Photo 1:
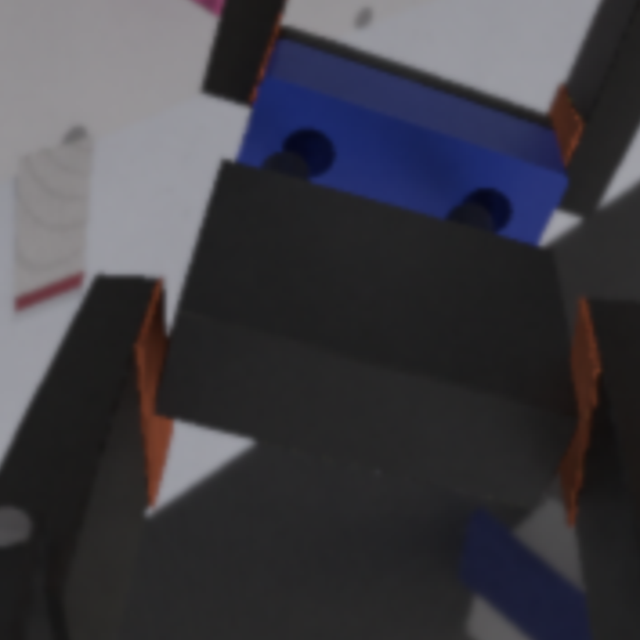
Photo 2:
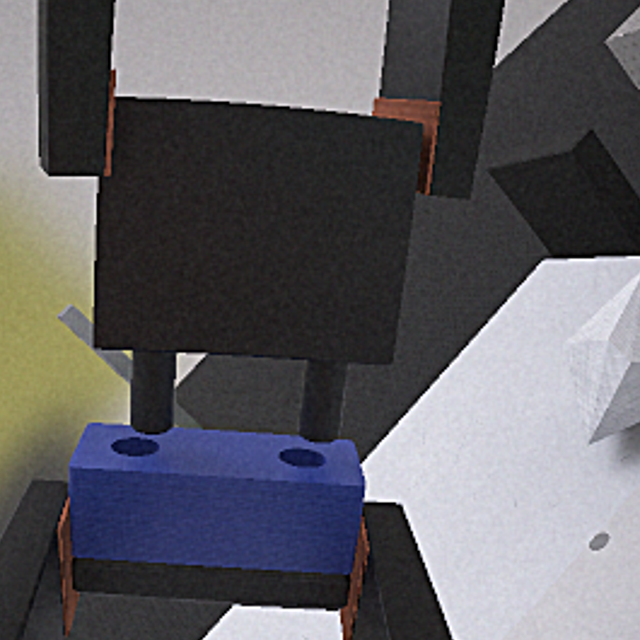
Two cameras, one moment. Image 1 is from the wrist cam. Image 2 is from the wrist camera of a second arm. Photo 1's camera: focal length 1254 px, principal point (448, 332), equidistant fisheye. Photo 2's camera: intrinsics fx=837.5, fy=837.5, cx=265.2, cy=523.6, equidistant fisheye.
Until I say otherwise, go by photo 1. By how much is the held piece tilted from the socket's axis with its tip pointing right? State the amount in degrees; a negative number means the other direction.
0

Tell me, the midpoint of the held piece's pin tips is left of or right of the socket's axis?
left

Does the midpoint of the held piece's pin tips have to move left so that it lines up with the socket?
no

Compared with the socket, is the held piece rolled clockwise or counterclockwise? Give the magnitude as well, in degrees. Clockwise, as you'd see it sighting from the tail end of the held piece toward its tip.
counterclockwise, 3°

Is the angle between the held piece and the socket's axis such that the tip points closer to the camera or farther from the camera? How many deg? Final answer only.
0°

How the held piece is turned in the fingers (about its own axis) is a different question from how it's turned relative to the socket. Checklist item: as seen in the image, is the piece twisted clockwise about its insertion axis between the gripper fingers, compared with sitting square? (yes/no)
Yes

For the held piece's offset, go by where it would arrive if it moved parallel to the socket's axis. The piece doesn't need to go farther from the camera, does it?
No, it doesn't.
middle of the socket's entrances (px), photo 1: (397, 182)
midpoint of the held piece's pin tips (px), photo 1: (377, 197)
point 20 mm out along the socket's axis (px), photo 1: (396, 251)
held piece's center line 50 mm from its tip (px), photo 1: (366, 410)
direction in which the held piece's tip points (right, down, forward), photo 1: [-0.03, -0.54, 0.84]
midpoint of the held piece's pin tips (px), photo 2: (235, 432)
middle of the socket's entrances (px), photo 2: (219, 451)
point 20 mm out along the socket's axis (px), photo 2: (227, 330)
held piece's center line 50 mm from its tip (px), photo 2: (261, 113)
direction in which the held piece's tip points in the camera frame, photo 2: [-0.09, 0.88, 0.47]
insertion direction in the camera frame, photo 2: [-0.09, 0.88, 0.47]
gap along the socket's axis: 0.0029 m
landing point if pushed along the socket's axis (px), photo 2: (234, 448)
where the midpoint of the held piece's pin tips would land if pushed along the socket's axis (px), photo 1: (377, 188)

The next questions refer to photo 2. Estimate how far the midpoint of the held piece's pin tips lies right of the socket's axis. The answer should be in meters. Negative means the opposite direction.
0.0024
